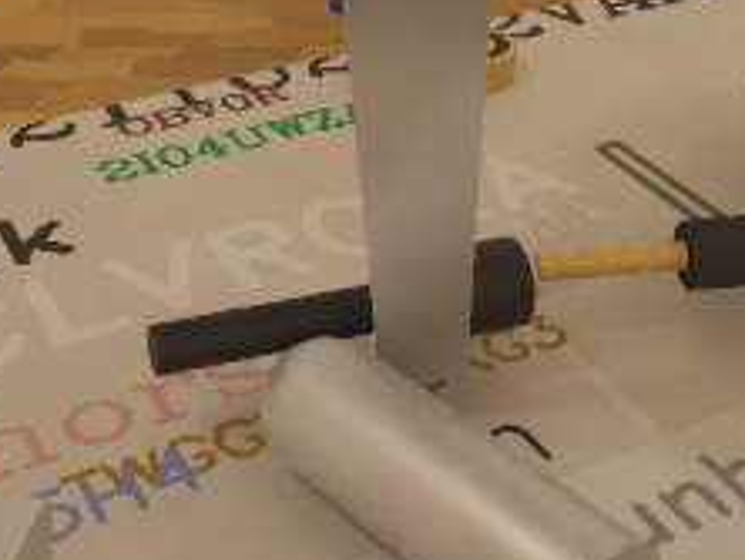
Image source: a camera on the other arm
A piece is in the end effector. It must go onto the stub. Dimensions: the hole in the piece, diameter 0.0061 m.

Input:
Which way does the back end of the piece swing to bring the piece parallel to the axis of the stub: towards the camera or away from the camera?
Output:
Away
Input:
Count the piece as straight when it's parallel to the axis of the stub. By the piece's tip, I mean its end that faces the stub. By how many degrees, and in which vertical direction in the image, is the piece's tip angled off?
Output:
6° up
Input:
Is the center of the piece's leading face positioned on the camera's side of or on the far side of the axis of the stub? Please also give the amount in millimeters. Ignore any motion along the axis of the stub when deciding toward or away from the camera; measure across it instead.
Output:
Hard to tell from this view: somewhere between 10 mm to the camera's side and 3 mm to the far side. A closer look or another angle would help.
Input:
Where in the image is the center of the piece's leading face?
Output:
[515, 280]
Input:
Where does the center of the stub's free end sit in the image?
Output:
[538, 267]
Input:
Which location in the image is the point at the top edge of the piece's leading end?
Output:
[507, 235]
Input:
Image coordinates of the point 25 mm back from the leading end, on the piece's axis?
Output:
[388, 305]
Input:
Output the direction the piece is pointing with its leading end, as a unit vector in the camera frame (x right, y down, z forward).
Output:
[0.91, -0.11, 0.40]
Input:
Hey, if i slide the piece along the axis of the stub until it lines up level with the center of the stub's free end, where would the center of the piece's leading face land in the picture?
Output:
[545, 278]
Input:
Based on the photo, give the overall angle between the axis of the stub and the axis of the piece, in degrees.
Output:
15
